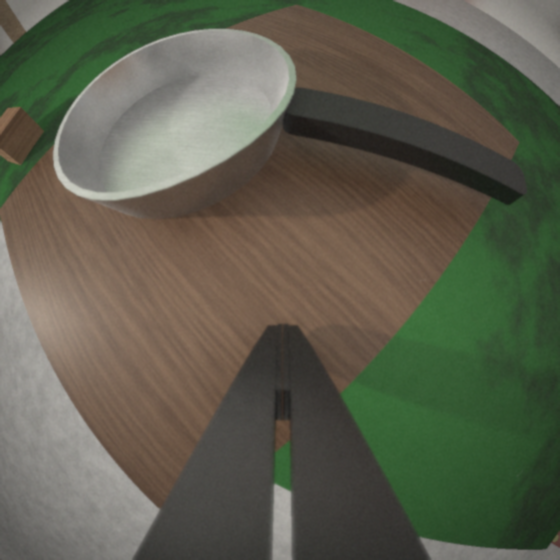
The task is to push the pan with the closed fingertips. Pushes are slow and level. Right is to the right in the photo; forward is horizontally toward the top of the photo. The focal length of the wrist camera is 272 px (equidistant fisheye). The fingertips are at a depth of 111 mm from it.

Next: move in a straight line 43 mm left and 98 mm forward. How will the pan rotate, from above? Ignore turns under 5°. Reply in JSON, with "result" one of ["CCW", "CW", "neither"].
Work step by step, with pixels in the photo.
The push goes from [282, 338] to [203, 149].
In the photo, it goes mostly up.
The center of mass is at [191, 118]. Projected to the push's height, it's at [194, 125].
The push's line passes through the center of mass.
Pushing up, through the center of mass, slides it with almost no turn.
Answer: {"result": "neither"}

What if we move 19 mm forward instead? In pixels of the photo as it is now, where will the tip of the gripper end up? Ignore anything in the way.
[282, 293]

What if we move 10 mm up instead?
[282, 338]
